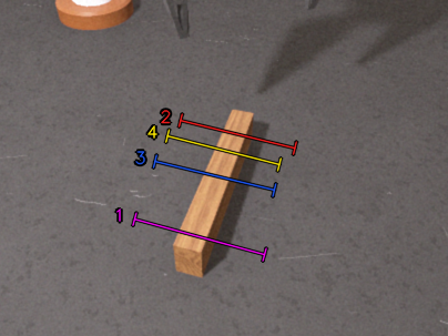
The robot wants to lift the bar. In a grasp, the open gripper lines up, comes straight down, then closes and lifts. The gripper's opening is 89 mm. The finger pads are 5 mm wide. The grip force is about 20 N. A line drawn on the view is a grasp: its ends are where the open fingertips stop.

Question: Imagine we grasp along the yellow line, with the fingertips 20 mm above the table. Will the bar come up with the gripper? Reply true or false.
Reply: true
